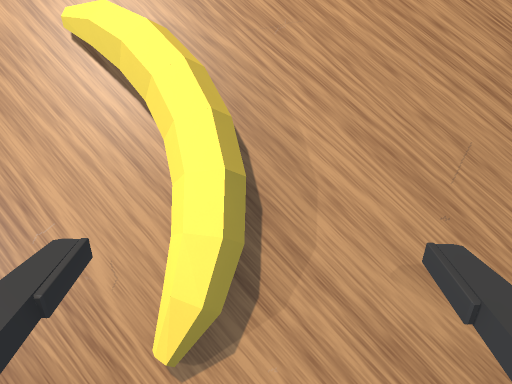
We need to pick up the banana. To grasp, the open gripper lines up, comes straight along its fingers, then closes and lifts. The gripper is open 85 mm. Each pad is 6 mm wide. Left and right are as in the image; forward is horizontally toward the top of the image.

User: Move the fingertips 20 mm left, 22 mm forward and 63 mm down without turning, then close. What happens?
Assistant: It's held firmly, and lifts cleanly.
